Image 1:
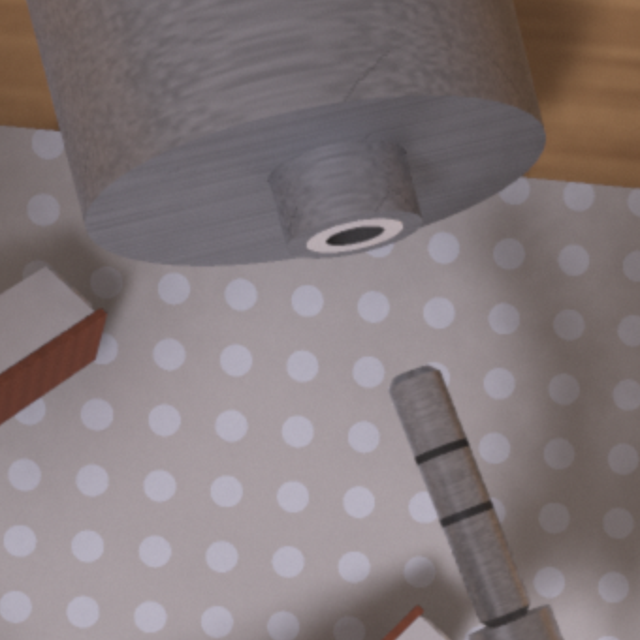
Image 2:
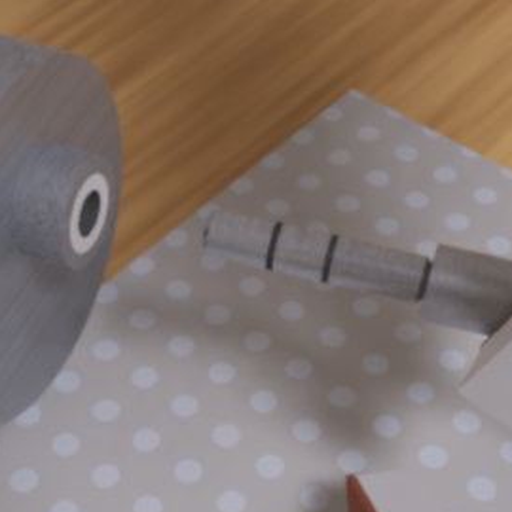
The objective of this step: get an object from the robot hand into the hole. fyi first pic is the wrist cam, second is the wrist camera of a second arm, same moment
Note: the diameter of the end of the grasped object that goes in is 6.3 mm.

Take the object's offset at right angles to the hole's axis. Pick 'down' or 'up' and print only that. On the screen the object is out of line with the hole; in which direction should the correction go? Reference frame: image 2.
down
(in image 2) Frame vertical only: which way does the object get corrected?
Toward the bottom
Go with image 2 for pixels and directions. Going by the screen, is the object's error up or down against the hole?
The error is up on the screen.
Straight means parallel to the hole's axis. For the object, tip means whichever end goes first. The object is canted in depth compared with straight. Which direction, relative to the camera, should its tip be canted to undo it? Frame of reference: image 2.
Away from the camera
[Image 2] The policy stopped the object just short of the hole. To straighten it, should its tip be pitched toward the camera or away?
Its tip should be pitched away from the camera.
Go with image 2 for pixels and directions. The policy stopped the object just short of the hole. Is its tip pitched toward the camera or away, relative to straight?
Its tip is pitched toward the camera.
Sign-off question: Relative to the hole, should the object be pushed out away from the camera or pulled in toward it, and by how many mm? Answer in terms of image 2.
In toward the camera, 0.9 mm
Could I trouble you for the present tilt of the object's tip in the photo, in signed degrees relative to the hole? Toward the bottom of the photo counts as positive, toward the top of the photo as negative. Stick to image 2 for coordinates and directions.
+3°
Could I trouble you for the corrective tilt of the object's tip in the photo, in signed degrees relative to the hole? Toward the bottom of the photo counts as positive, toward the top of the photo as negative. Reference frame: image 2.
-3°
